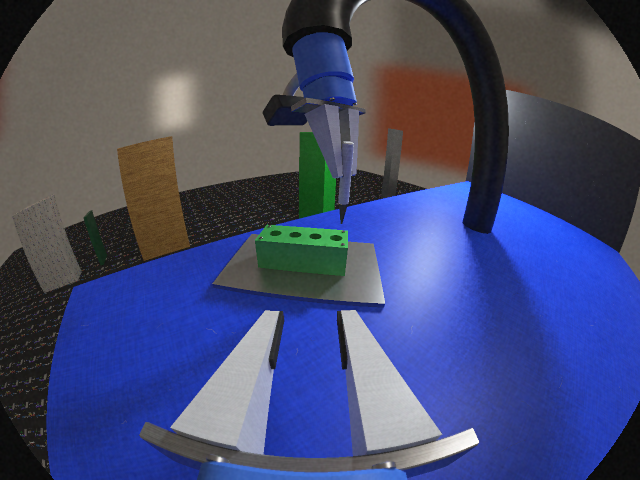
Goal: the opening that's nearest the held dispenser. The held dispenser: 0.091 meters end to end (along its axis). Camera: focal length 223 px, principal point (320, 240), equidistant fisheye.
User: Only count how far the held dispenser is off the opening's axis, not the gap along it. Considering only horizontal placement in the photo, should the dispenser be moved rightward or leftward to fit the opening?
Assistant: It should be moved leftward.
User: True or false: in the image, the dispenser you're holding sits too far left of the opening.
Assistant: False
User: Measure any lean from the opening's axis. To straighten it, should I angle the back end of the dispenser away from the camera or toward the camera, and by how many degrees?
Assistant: Away from the camera, 7 degrees
